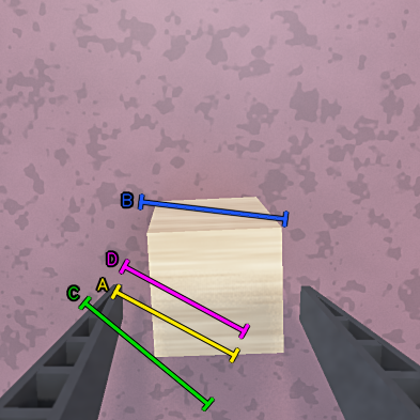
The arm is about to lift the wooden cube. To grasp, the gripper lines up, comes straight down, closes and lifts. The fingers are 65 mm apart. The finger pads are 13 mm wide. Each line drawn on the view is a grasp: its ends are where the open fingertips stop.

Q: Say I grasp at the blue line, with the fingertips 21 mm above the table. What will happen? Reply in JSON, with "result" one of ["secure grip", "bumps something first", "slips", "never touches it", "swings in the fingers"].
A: {"result": "secure grip"}
